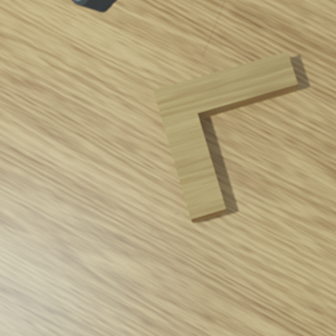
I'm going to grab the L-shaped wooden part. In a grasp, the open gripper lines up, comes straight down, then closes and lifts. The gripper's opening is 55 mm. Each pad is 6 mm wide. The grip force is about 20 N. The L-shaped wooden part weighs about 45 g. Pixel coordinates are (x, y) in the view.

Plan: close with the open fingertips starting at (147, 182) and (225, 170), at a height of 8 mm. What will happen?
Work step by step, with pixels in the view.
Way in: clear.
The fingers overlap it by 10 mm from their tips.
Width at the pads: 24 mm
Once gripped, the pads press on it head-on.
Weight: about 45 g
Center of mass: (213, 122), 39 mm horizontally from the middle of where it's gripped
The pads can hold that.
Answer: It's held firmly, and lifts cleanly.
